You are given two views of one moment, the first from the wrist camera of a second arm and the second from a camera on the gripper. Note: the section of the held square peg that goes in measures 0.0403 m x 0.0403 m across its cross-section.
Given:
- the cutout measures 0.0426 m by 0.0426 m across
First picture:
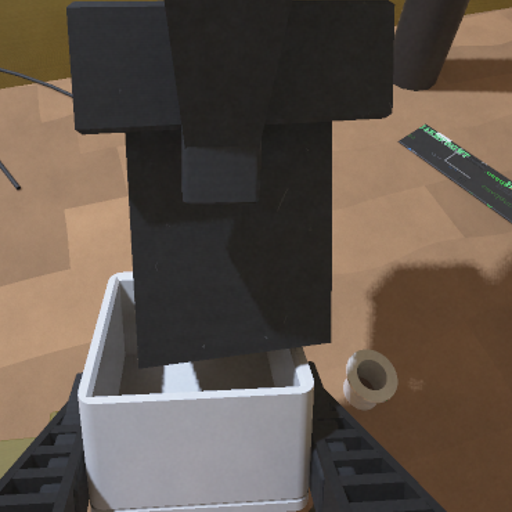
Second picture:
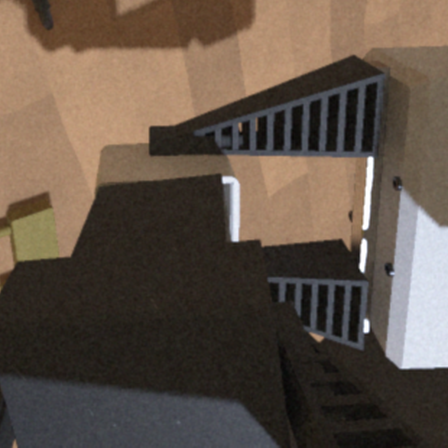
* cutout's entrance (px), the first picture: [194, 321]
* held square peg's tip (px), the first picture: [218, 308]
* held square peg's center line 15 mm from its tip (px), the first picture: [216, 249]
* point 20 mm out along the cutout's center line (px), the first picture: [192, 248]
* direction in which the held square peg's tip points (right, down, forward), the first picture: [0.03, 0.99, 0.14]
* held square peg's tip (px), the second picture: [169, 234]
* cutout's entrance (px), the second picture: [168, 244]
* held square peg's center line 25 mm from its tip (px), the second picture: [163, 285]
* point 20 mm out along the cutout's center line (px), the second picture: [172, 283]
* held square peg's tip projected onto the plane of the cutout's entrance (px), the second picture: [168, 228]
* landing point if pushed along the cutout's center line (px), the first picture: [219, 320]
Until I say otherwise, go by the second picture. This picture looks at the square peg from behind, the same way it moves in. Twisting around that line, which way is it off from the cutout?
Counterclockwise.
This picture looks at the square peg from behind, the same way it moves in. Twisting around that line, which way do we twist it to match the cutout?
Clockwise.
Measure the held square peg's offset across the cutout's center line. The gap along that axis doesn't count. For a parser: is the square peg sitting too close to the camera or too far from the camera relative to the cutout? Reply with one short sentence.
It is too close to the camera.
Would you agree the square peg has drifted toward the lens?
Yes
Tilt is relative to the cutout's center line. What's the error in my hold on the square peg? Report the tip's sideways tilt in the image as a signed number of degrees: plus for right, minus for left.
8°
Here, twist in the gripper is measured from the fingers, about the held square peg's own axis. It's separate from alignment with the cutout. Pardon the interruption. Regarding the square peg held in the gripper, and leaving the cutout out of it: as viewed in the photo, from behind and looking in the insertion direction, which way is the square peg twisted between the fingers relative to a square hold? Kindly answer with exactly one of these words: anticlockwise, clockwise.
anticlockwise
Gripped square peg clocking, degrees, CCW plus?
+8°
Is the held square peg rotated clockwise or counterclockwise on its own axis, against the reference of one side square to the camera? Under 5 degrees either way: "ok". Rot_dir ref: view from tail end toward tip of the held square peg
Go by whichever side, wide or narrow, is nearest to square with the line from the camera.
counterclockwise
